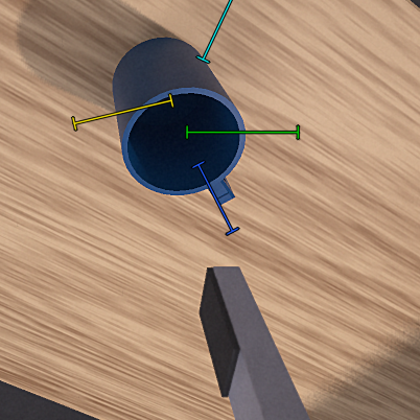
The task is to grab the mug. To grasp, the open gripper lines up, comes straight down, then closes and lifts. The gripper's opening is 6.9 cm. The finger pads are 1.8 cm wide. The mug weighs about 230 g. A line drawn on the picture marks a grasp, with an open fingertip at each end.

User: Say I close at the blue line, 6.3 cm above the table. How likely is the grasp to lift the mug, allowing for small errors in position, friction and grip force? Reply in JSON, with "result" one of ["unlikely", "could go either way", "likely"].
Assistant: {"result": "unlikely"}
